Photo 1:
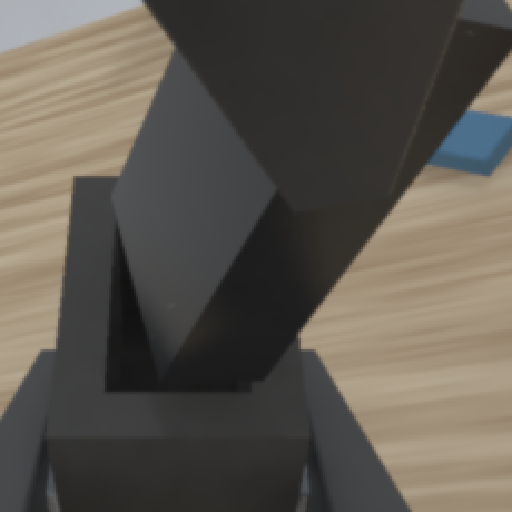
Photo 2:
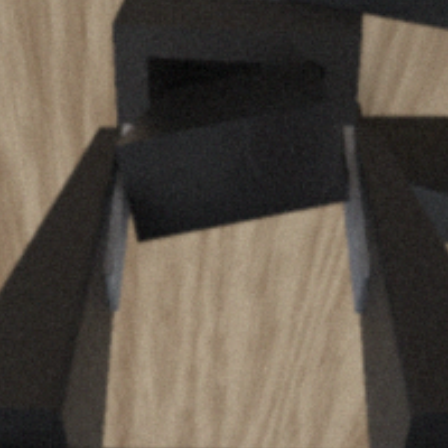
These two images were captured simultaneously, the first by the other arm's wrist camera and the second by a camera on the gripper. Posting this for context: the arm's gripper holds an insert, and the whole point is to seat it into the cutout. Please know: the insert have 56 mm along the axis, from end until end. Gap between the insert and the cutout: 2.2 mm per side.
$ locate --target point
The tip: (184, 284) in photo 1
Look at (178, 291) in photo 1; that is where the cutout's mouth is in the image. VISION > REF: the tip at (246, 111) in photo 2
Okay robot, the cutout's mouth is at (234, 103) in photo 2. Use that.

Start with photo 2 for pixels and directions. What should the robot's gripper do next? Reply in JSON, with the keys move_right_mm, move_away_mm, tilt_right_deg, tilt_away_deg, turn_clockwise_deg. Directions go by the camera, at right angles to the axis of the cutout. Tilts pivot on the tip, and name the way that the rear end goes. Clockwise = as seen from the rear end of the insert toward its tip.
{"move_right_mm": -2.7, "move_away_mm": 1.2, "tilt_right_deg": 1, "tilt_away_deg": 20, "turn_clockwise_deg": 15}

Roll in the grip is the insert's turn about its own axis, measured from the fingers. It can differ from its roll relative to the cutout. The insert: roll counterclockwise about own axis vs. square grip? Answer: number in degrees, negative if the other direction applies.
12.7
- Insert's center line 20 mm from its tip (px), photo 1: (242, 181)
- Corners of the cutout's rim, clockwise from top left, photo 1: (115, 205), (240, 205), (252, 393), (103, 393)
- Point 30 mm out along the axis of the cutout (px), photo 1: (178, 117)
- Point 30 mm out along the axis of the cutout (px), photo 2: (219, 185)
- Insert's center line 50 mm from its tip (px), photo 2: (233, 164)
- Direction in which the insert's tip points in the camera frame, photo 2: [0.06, -0.14, 0.99]
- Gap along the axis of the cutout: 4.4 mm
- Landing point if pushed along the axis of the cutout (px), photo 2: (248, 100)
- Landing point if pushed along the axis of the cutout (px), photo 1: (183, 306)
